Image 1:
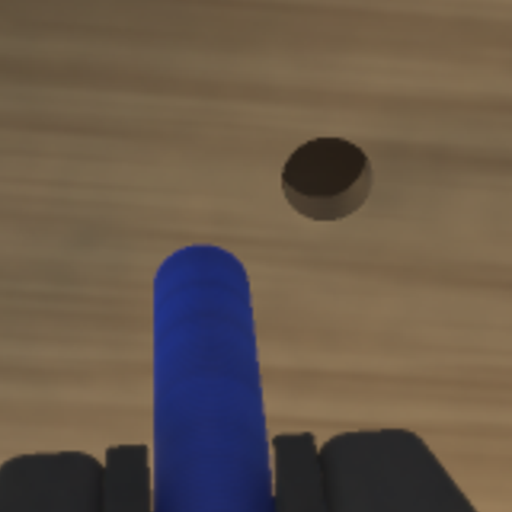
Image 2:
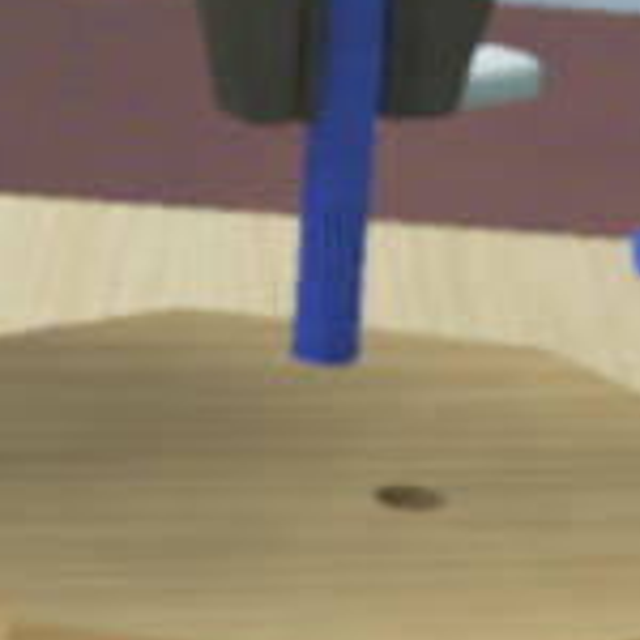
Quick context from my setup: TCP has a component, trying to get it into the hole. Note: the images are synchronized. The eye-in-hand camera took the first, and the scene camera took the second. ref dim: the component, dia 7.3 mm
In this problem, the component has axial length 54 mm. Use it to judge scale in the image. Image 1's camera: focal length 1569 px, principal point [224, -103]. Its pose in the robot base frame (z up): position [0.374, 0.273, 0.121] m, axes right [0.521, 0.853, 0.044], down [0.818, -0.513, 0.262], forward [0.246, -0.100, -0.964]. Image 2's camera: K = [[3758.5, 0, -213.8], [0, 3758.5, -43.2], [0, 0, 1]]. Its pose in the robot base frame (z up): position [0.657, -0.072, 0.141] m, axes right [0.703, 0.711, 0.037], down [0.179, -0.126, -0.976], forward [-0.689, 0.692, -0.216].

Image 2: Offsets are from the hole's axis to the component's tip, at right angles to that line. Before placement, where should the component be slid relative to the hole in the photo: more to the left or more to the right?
It should be slid more to the right.

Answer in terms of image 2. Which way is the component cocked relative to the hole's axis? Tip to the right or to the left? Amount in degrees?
0°

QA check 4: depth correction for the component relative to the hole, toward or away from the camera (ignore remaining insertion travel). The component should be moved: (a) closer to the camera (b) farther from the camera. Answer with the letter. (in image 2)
b

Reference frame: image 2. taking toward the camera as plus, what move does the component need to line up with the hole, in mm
-5.2 mm

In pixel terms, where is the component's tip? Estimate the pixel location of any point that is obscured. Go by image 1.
[201, 288]

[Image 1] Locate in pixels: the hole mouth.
[327, 179]

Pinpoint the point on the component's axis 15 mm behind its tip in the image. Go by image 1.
[207, 400]

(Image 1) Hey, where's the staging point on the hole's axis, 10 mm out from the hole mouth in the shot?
[340, 233]

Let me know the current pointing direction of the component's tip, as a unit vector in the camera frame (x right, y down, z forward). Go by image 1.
[-0.04, -0.26, 0.96]

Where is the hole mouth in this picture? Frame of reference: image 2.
[409, 497]

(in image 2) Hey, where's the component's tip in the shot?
[324, 355]

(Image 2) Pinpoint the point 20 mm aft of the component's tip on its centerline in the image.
[337, 176]

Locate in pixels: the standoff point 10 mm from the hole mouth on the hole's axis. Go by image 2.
[416, 411]

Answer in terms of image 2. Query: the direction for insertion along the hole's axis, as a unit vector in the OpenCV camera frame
[-0.04, 0.98, 0.22]

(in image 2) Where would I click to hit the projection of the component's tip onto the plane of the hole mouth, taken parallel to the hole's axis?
[313, 505]

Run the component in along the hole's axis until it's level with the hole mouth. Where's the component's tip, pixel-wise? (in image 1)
[195, 189]

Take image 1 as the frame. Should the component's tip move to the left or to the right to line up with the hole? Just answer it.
Right

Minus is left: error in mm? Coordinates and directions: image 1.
-11.4 mm
